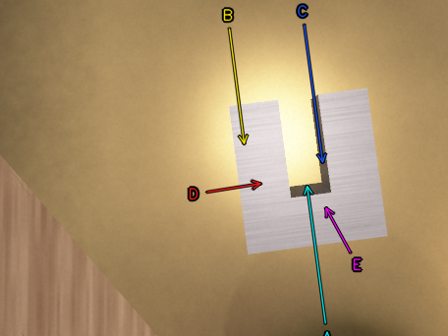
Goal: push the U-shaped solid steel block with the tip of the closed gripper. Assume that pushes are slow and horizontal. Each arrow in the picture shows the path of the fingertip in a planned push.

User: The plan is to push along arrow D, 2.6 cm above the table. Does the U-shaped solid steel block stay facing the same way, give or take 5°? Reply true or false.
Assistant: true
